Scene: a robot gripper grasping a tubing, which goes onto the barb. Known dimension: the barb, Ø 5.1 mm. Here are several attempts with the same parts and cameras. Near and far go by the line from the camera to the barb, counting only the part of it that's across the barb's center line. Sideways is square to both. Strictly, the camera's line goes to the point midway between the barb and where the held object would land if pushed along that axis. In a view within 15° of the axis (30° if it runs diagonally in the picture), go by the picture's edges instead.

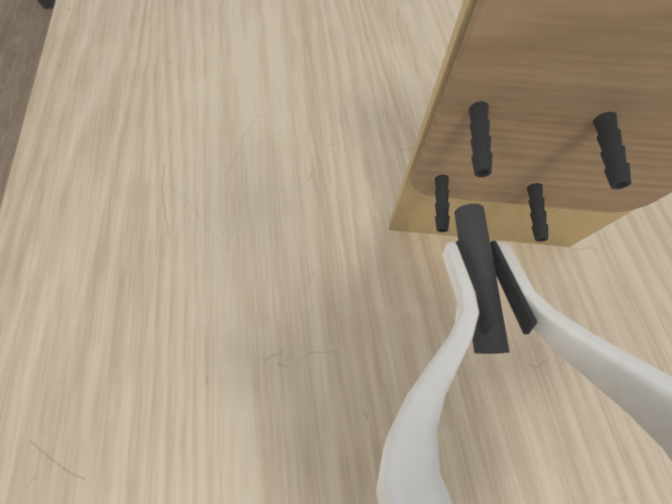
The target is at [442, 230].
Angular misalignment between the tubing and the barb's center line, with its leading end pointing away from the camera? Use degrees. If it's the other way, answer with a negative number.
-3
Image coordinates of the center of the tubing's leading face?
[468, 209]

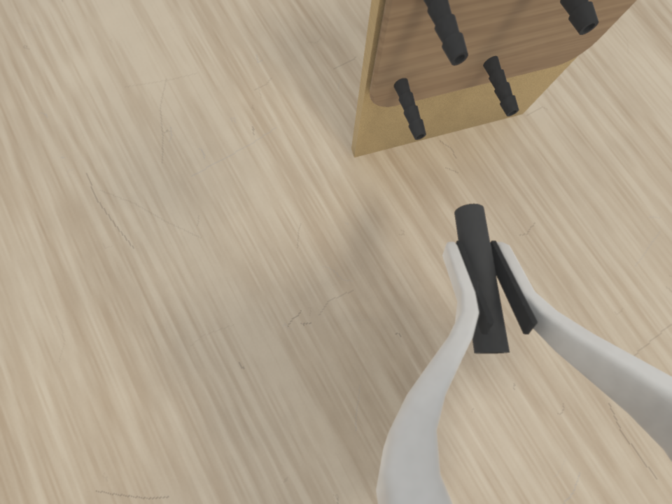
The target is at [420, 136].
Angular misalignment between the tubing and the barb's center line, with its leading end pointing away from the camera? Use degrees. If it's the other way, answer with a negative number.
16
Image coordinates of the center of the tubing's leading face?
[468, 209]

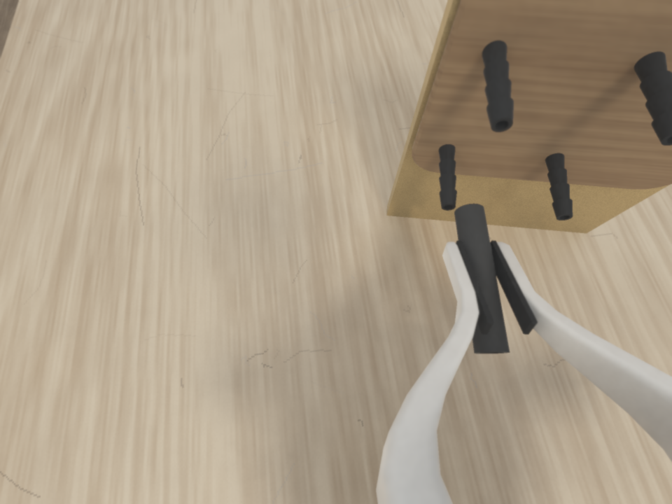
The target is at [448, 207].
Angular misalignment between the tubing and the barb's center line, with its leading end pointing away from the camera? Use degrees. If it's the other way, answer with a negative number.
-2
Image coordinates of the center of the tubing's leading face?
[468, 209]

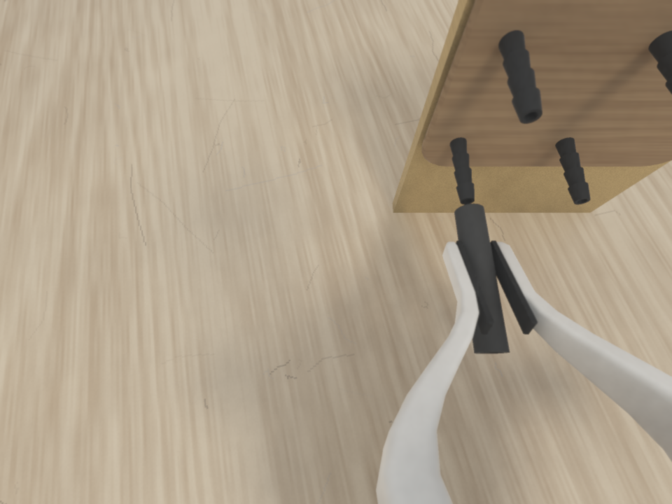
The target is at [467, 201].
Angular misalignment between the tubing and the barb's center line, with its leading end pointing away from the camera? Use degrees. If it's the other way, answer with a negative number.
0
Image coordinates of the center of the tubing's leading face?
[468, 209]

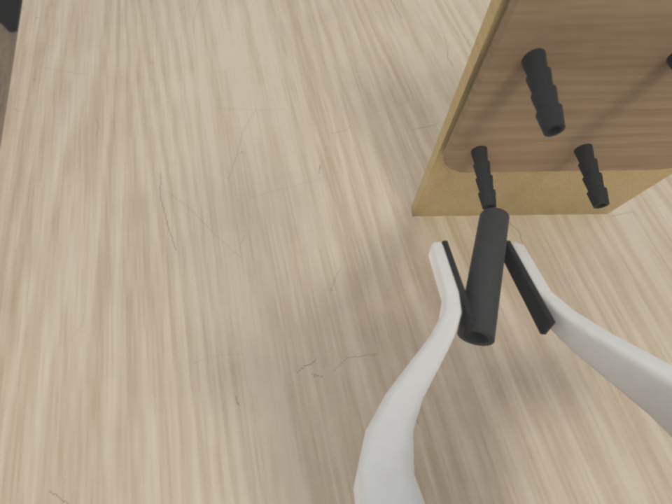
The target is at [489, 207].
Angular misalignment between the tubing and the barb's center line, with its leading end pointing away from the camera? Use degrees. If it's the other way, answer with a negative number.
23
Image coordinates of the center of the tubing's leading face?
[494, 216]

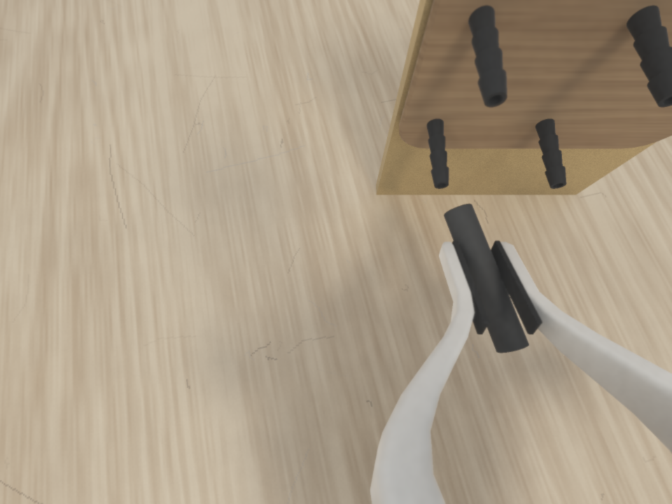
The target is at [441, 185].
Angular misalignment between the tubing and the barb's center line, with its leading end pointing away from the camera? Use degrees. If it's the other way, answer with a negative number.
-11
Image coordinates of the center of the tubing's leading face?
[457, 209]

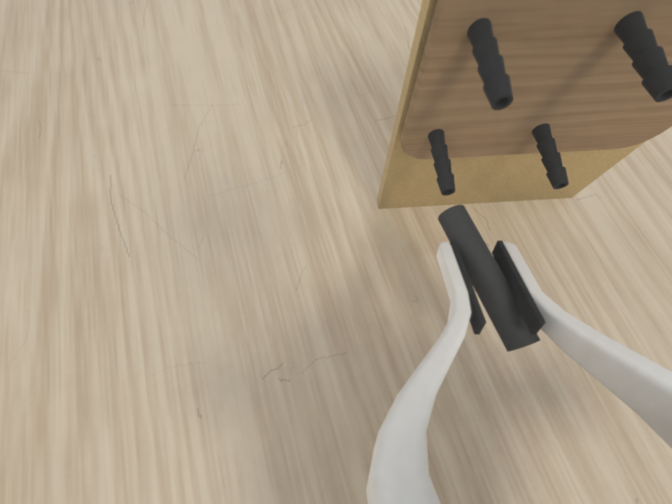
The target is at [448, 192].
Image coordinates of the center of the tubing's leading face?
[450, 212]

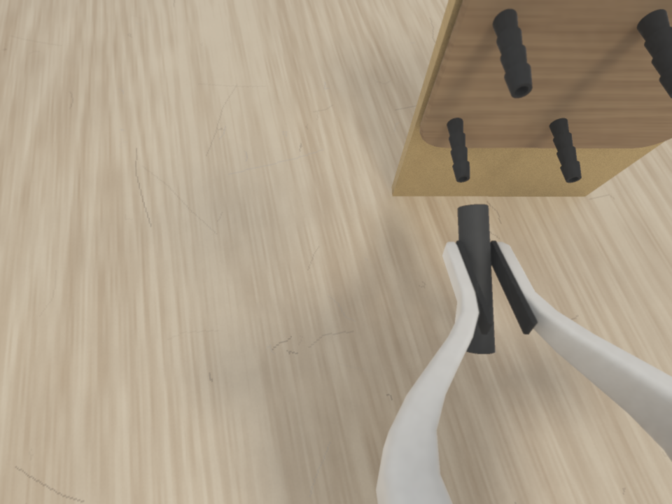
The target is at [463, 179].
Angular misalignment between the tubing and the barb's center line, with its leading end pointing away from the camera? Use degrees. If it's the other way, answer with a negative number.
-17
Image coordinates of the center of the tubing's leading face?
[472, 206]
